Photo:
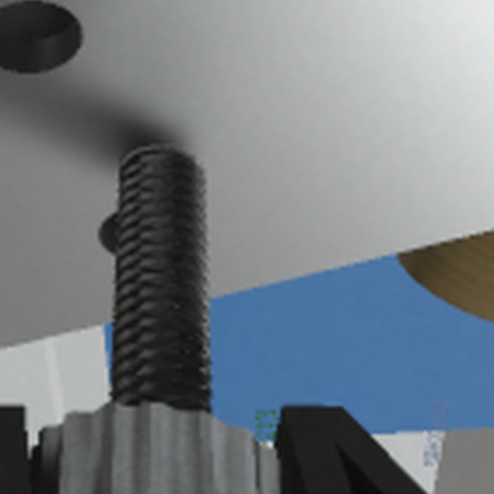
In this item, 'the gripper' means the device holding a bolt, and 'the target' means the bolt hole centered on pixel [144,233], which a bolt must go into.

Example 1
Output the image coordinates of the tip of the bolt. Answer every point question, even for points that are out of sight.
[162, 169]

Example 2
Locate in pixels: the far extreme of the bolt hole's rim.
[149, 260]

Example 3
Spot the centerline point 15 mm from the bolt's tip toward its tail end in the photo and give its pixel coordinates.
[161, 327]

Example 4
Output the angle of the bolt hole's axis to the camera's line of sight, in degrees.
56

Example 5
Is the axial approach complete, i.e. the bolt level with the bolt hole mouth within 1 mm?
Yes

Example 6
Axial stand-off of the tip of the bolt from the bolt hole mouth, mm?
0.7 mm

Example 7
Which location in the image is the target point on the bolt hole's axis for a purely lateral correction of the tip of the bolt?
[145, 239]

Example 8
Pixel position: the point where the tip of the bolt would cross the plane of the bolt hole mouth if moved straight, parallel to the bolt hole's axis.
[161, 163]

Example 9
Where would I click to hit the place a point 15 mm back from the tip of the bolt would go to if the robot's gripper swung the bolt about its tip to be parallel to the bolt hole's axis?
[189, 329]

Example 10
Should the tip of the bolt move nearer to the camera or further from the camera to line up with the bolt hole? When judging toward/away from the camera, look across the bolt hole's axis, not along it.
Further

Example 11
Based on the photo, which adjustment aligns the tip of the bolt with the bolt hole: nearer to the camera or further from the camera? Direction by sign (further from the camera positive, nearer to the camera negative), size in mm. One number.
10.1

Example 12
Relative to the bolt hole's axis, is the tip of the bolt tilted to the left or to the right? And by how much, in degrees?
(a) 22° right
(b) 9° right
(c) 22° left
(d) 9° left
b

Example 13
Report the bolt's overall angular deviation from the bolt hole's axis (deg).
9
